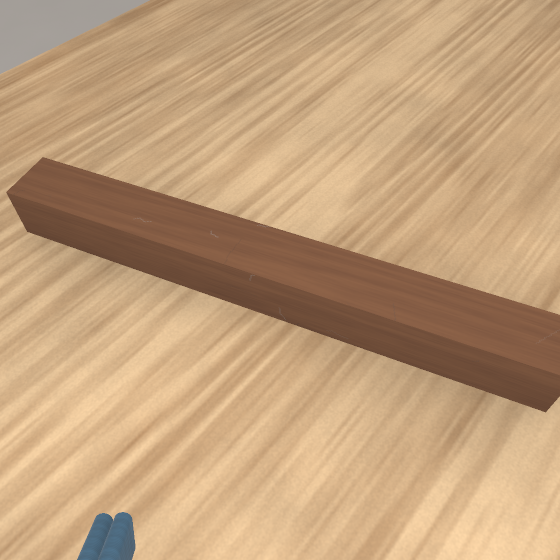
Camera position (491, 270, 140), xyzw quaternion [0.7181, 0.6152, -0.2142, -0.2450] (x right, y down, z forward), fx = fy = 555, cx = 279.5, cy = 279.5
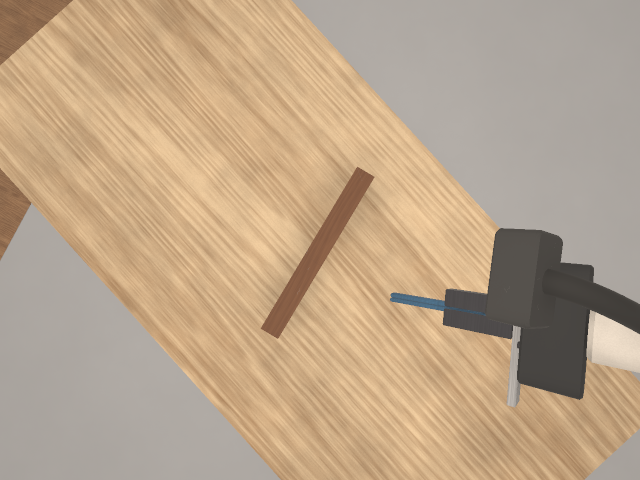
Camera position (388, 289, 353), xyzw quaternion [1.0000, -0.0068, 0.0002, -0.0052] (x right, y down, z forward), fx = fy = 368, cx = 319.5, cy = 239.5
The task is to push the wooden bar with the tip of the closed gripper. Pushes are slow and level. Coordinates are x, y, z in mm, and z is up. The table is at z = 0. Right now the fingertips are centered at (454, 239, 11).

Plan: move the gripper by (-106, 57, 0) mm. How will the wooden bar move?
It slides, and turns clockwise by about 30° (seen from above).

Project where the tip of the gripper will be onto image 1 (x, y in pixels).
(292, 178)
